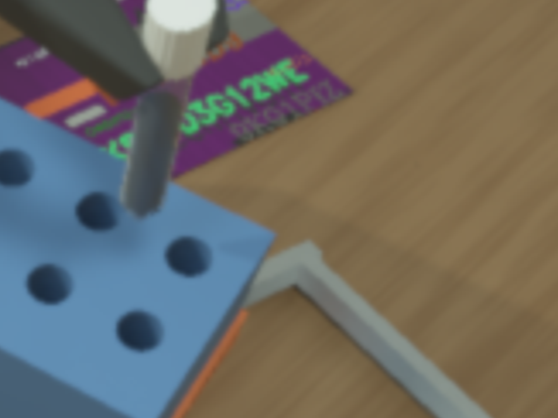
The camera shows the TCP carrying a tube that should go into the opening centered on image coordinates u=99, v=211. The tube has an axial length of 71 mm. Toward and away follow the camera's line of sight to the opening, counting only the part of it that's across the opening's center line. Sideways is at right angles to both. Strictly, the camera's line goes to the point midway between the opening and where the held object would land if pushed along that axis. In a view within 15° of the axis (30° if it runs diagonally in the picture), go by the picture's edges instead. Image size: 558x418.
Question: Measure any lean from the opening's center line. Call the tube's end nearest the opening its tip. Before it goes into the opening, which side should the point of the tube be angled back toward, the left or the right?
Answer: It should be angled back toward the left.
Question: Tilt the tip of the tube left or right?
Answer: Left
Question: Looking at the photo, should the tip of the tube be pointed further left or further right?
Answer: It should be pointed further left.
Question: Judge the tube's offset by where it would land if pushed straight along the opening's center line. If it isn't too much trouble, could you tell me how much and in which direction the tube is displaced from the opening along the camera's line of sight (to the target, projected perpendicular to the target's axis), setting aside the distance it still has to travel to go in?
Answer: 5.7 mm toward the camera
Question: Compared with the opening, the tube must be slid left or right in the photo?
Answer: Left
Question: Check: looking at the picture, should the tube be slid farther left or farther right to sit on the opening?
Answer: Farther left
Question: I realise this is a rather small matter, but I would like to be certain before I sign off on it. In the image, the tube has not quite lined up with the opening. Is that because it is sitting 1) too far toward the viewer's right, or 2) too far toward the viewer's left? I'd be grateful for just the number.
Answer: 1
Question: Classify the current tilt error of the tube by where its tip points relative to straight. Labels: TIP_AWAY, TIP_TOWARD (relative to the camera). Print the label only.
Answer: TIP_AWAY
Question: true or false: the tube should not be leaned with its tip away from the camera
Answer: true
